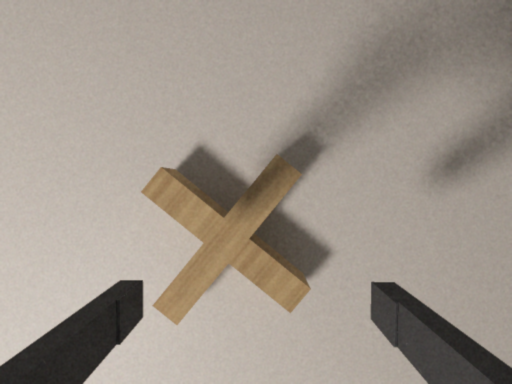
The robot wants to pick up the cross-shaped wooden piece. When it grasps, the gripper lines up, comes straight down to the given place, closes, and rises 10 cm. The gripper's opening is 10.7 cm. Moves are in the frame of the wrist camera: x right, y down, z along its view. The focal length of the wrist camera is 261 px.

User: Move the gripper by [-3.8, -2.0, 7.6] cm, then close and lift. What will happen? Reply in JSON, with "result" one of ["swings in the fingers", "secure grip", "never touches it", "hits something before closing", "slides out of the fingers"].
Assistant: {"result": "secure grip"}
